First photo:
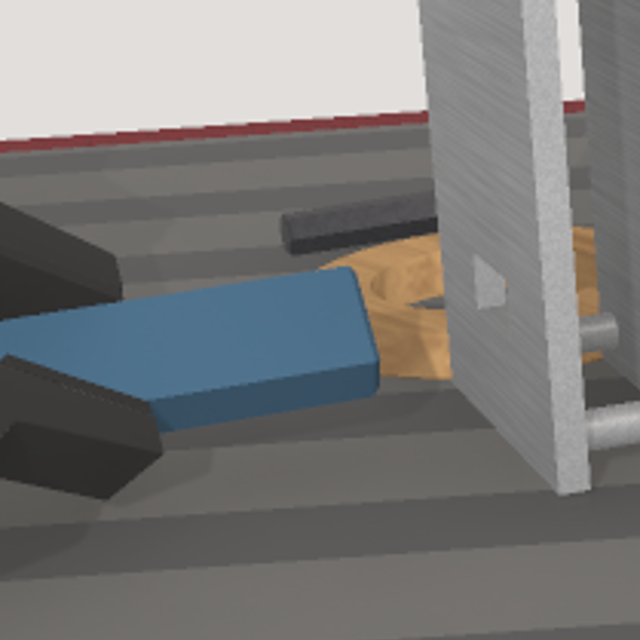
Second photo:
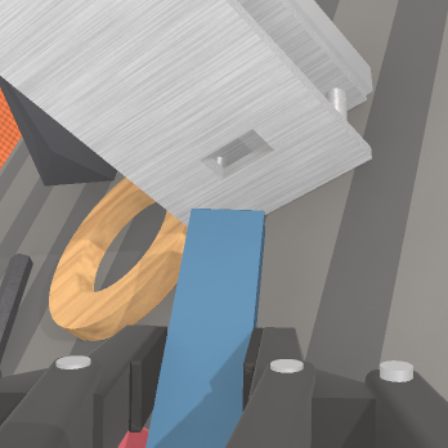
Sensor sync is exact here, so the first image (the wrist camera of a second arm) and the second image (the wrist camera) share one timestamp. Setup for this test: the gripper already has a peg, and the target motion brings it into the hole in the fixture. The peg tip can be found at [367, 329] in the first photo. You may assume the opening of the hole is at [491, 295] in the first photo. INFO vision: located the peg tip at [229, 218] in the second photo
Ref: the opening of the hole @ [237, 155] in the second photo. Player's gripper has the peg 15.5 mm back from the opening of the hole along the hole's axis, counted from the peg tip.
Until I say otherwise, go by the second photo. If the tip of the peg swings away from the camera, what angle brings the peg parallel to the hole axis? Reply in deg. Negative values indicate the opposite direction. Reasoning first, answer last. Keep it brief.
Tip at [229, 218]
30 mm back along its center line: [211, 343]
If it were straight, that would be at [214, 339]
The difference has a component of 4.7 px away from the camera
At about 3.17 px/mm, that's 4.7 / 3.17 = 1.5 mm
Its tail end leans asin(1.5 / 30) = 3° that way, so its tip points towards the camera
Answer: 3

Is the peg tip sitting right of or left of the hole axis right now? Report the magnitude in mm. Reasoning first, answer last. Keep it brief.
Tip at [229, 218], hole at [237, 155]
Gap along the axis ≈ 15.5 mm
Pushed straight in, it lands at [235, 168]
Its miss has a component of 0.3 px left
Scale that way ≈ 4.43 px/mm
Offset = 0.3 / 4.43 = 0.1 mm
Answer: 0.1 mm left

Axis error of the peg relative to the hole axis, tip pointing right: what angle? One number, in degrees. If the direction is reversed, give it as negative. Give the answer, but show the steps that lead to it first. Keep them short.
Tip at [229, 218]
30 mm back along its center line: [211, 343]
If it were straight, that would be at [214, 339]
The difference has a component of 2.6 px left
At about 5.5 px/mm, that's 2.6 / 5.5 = 0.5 mm
Its tail end leans asin(0.5 / 30) = 1° that way, so its tip points right
Answer: 1

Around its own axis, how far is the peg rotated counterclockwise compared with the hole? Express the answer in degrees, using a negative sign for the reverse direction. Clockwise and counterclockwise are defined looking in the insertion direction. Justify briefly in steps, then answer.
Across its tip, its midline runs from [197, 217] to [261, 219]
Matched to the hole, that would run from [205, 230] to [254, 206]
So it's rolled about 37° clockwise
Answer: -37

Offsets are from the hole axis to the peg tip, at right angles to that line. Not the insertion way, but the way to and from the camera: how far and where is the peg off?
4.2 mm too far from the camera

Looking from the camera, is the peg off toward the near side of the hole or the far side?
Far side

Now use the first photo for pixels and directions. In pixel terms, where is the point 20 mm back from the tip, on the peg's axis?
[208, 356]

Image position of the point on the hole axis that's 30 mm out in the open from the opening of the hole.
[256, 331]

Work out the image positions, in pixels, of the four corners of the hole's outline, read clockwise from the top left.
[472, 251], [506, 280], [511, 340], [477, 309]

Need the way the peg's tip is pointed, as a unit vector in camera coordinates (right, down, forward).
[0.96, -0.17, 0.22]

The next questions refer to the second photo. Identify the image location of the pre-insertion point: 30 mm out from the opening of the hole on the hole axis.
[224, 258]

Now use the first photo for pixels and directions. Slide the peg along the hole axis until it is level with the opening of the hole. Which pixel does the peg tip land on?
[487, 311]
